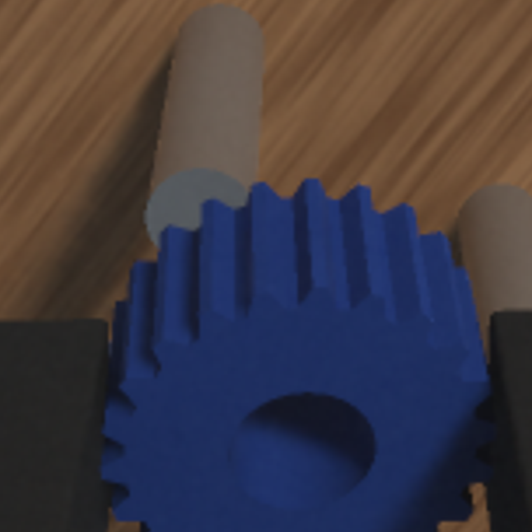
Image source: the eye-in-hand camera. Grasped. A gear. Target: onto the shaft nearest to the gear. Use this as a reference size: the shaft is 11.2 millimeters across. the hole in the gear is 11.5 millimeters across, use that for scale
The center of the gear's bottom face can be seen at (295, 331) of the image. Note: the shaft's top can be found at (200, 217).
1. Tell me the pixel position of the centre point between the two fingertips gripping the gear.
(300, 406)
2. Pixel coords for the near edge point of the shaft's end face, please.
(203, 168)
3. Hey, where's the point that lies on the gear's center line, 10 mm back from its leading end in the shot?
(300, 417)
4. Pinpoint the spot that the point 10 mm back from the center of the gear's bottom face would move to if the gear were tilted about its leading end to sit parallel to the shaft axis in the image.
(295, 407)
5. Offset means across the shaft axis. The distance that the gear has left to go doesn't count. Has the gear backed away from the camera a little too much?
No
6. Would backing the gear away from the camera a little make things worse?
No
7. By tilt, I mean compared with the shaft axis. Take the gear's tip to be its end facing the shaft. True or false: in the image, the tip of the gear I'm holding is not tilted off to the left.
False
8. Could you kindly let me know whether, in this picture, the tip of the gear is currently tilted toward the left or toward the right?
The tip is tilted toward the left.
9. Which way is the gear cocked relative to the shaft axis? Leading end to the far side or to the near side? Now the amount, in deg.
near side, 5°
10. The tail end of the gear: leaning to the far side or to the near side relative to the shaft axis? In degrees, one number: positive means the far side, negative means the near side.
5
